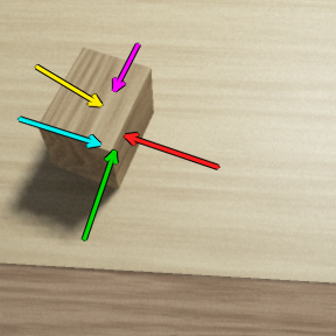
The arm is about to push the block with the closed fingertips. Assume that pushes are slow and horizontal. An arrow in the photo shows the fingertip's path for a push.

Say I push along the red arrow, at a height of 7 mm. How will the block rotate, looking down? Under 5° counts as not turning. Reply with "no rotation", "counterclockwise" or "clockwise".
no rotation

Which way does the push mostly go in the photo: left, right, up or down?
left

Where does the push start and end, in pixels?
From (217, 167) to (126, 136)
